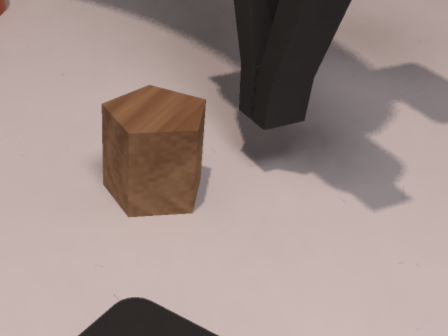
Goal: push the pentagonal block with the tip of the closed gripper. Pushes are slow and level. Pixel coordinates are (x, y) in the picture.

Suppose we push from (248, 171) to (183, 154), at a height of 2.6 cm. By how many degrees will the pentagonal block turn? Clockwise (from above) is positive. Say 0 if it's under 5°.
23
